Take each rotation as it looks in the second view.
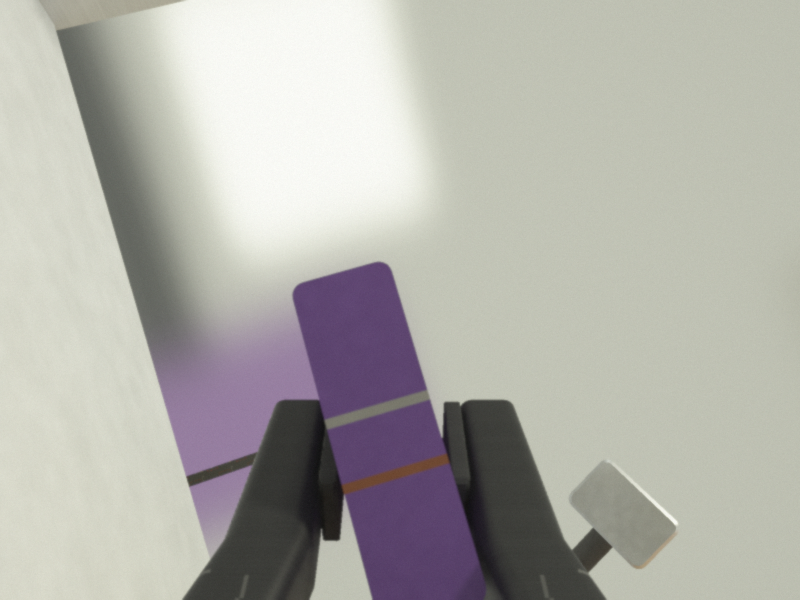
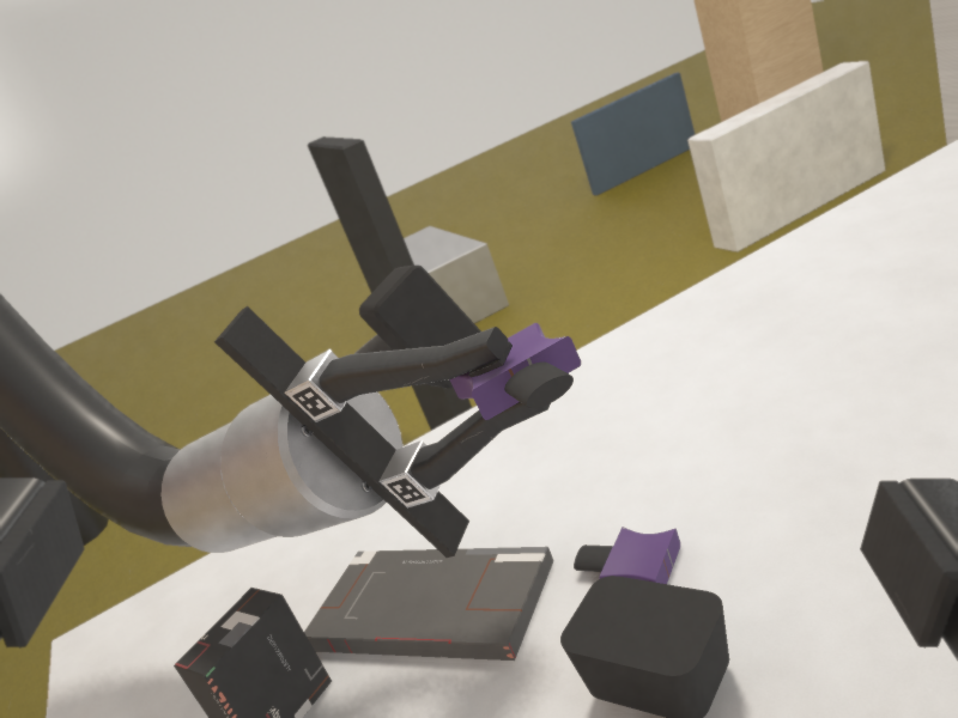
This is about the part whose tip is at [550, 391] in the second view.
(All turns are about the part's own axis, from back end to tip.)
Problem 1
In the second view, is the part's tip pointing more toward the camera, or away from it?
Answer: toward
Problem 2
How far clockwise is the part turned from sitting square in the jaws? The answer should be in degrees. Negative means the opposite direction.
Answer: 16
